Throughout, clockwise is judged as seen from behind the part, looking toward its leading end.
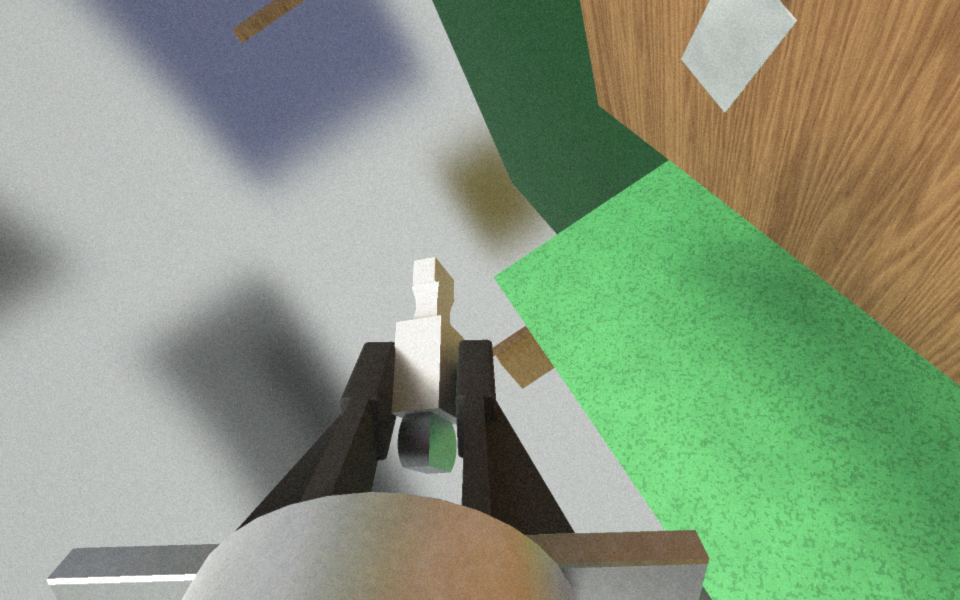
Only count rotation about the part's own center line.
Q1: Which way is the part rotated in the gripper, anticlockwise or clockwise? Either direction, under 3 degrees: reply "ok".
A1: anticlockwise
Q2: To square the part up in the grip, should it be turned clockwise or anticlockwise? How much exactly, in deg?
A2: 18.3 degrees clockwise
